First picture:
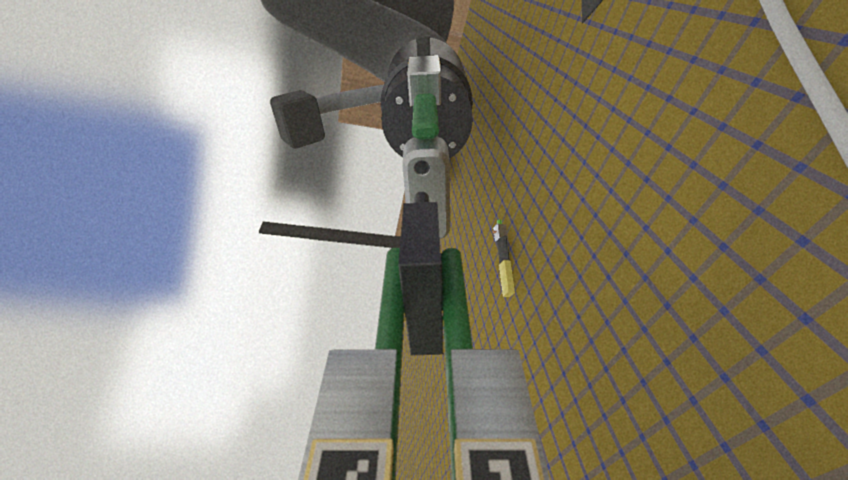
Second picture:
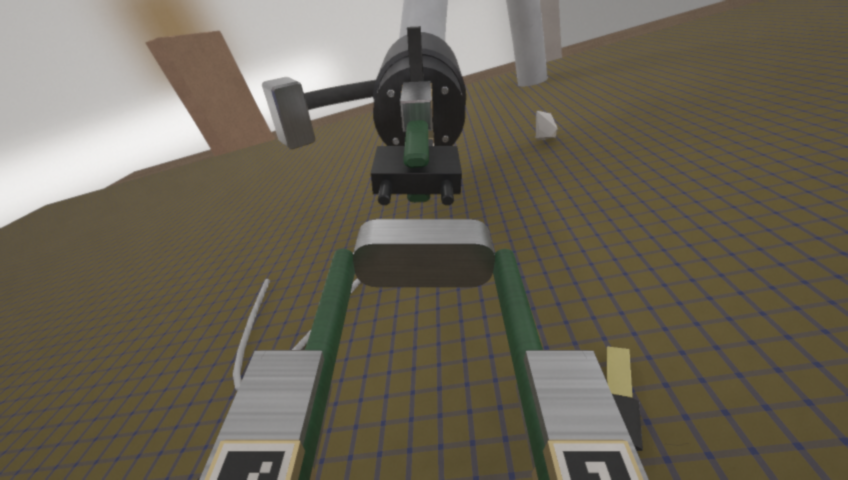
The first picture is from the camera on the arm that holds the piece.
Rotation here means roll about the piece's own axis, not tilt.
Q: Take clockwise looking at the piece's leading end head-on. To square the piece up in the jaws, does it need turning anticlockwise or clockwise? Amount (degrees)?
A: 2.9° anticlockwise
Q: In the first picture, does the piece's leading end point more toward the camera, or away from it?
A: Away
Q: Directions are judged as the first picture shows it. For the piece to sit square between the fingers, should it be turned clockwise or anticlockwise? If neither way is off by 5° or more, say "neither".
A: neither
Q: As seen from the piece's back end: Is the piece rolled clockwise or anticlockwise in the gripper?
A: Anticlockwise
